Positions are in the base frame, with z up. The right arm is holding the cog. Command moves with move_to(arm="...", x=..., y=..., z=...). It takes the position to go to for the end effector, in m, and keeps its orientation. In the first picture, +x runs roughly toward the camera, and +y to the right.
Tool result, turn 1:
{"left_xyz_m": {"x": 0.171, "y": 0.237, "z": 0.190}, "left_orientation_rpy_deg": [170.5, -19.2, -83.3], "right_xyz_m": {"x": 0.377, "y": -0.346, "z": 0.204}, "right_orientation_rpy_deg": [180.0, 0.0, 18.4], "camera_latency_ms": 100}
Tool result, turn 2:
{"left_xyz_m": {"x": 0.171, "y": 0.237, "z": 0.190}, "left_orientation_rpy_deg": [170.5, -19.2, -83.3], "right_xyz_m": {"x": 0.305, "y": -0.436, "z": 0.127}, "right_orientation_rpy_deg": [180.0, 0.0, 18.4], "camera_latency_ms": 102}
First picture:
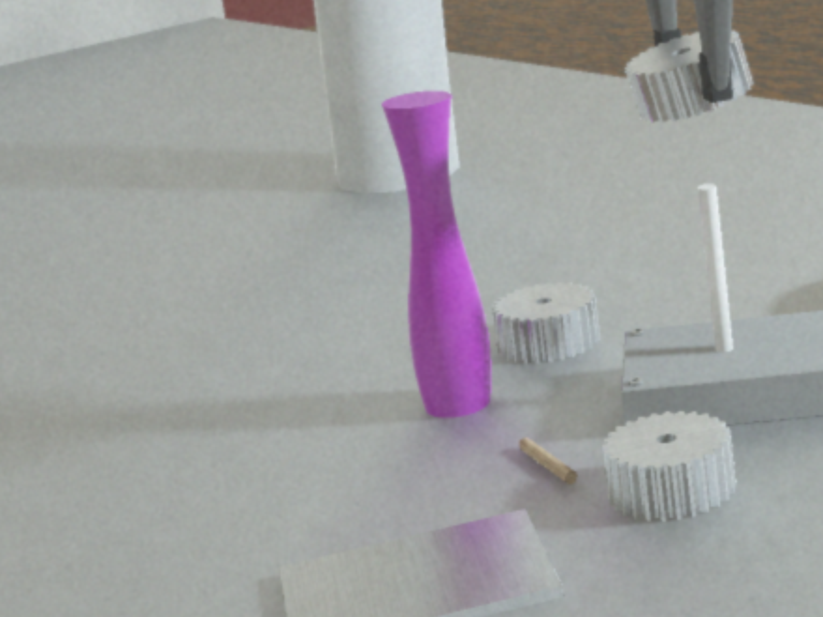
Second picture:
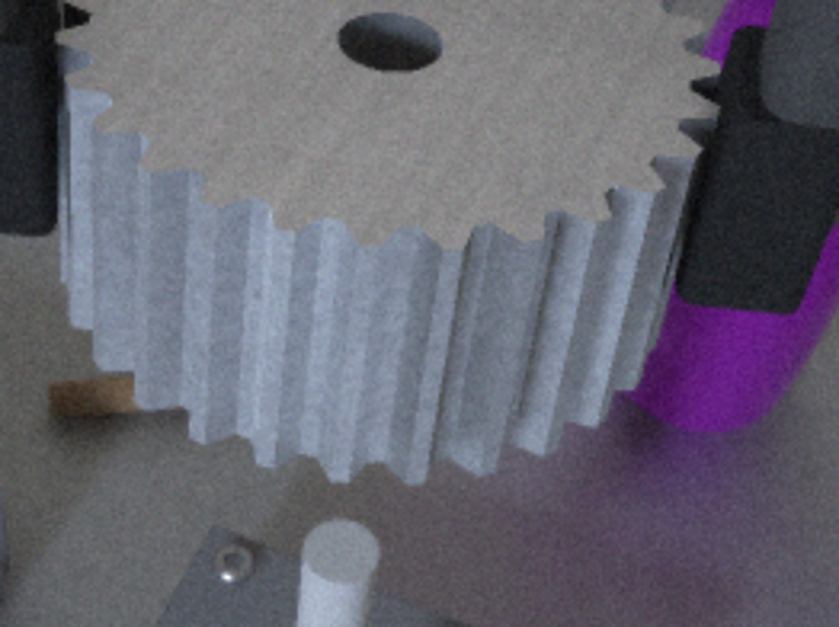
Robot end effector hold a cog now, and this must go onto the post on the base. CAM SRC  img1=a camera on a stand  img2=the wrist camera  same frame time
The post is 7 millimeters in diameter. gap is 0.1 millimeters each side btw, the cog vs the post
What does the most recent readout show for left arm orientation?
[170.5, -19.2, -83.3]

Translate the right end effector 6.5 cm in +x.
move_to(arm="right", x=0.370, y=-0.436, z=0.127)
